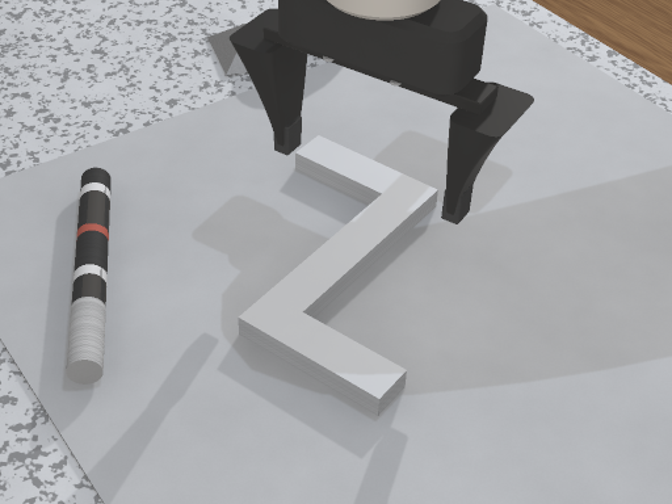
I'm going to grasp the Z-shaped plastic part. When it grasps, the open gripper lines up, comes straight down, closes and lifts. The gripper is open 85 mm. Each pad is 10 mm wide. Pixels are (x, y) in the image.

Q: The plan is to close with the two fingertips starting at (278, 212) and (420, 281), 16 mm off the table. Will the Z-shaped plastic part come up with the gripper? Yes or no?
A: No
